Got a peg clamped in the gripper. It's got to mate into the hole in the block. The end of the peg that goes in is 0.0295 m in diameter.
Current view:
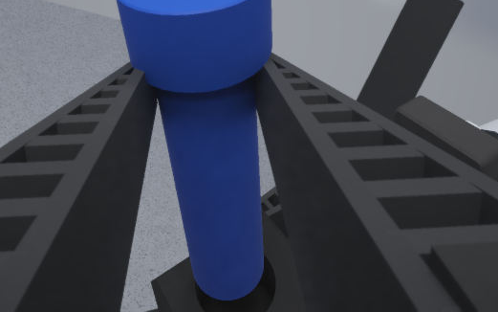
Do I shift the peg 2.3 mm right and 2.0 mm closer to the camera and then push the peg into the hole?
Yes. It's already straight, so go ahead.
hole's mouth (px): [235, 281]
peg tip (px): [227, 262]
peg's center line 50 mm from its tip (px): [217, 180]
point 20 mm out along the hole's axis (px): [232, 253]
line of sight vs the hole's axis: 28°
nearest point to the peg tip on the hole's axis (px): [233, 266]
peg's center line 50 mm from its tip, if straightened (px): [220, 181]
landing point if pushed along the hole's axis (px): [229, 276]
